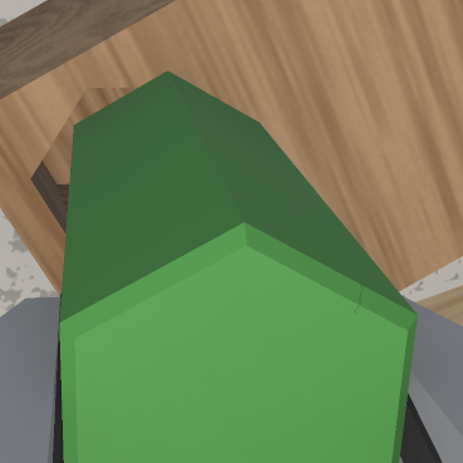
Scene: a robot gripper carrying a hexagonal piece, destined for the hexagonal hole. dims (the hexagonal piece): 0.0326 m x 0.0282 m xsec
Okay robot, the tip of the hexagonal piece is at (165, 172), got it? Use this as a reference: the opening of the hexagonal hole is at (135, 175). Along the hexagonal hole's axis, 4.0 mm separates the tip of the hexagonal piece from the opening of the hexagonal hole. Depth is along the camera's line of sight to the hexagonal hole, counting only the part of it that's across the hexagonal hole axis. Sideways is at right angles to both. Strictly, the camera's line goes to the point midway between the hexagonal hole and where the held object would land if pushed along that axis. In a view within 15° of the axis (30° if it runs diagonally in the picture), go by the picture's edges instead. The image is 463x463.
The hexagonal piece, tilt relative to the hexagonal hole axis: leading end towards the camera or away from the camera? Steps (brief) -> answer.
Leading end at (165, 172)
50 mm back along its center line: (215, 339)
If it were straight, that would be at (296, 368)
The difference has a component of 61.2 px towards the camera
At about 8.09 px/mm, that's 61.2 / 8.09 = 7.6 mm
Its back end leans asin(7.6 / 50) = 9° that way, so its leading end points away from the camera
Answer: Away
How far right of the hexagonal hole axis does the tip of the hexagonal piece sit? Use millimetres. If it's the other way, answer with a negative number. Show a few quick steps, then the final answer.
Leading end at (165, 172), hexagonal hole at (135, 175)
Gap along the axis ≈ 4.0 mm
Pushed straight in, it lands at (159, 162)
Its miss has a component of 26.3 px right
Scale that way ≈ 6.22 px/mm
Offset = 26.3 / 6.22 = 4.2 mm
Answer: 4.2
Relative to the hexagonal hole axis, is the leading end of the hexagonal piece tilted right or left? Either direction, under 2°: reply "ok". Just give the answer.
Right
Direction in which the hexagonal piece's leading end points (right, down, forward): [-0.03, -0.30, 0.95]
